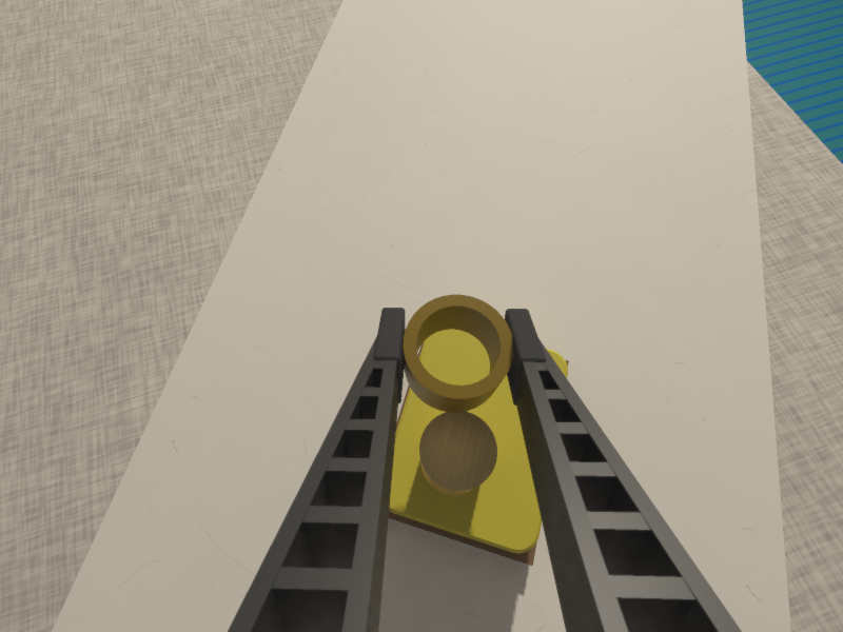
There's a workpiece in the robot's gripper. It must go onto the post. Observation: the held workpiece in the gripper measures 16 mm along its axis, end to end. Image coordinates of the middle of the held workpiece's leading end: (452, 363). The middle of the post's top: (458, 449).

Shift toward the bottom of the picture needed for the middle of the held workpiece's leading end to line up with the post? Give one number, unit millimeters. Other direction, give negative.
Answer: 23
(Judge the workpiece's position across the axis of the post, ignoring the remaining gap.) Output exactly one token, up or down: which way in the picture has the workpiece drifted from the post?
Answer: up
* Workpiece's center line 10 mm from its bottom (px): (456, 352)
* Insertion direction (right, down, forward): [0.02, 0.40, 0.92]
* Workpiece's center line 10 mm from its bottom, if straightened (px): (454, 352)
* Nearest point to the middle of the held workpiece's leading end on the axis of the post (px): (458, 448)
